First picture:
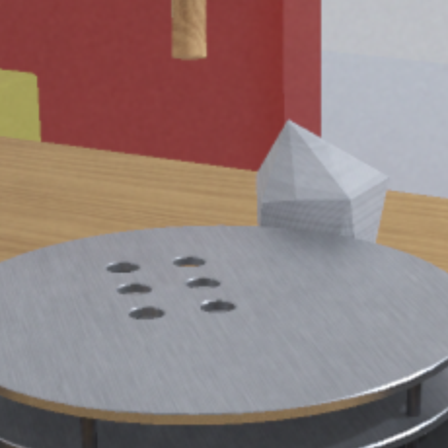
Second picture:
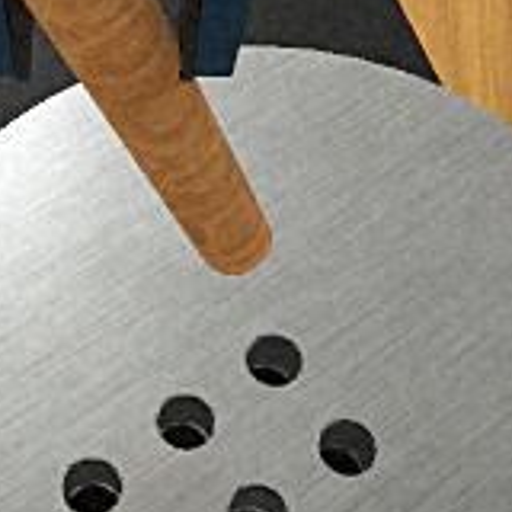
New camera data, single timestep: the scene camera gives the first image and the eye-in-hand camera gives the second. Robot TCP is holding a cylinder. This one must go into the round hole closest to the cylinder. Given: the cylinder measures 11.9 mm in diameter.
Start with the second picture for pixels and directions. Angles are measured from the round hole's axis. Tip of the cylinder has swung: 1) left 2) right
2
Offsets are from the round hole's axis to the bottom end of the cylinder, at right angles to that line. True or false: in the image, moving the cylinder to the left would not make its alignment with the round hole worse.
True
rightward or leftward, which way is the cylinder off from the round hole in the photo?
rightward
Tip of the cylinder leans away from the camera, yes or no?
Yes
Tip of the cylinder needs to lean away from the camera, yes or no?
No
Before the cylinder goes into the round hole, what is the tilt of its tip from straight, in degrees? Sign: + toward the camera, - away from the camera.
-10°
